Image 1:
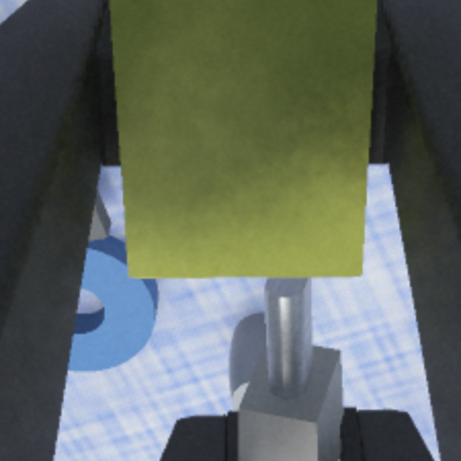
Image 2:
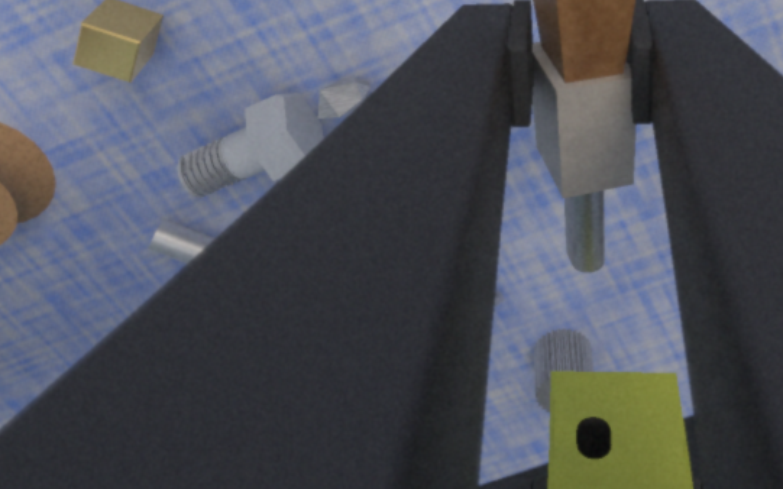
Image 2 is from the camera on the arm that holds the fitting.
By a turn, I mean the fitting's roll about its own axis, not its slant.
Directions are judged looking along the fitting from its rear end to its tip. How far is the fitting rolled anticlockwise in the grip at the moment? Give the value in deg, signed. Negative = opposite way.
17
